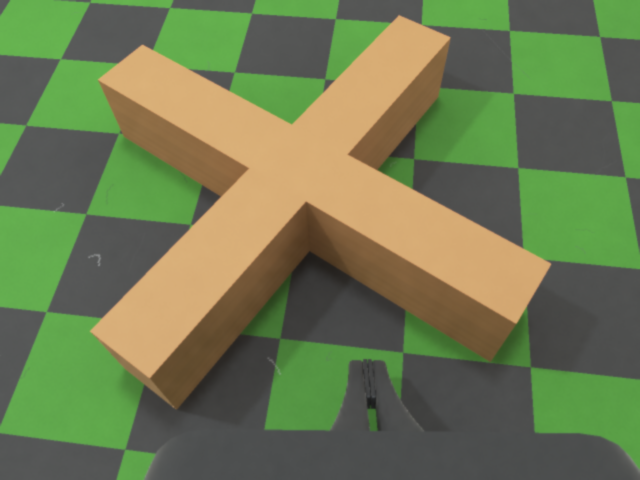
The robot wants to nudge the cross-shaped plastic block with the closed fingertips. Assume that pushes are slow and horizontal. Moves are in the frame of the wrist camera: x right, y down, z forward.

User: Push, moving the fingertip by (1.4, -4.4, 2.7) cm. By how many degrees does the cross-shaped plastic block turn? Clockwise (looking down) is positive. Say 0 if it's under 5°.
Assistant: -15

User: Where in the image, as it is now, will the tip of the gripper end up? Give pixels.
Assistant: (399, 222)
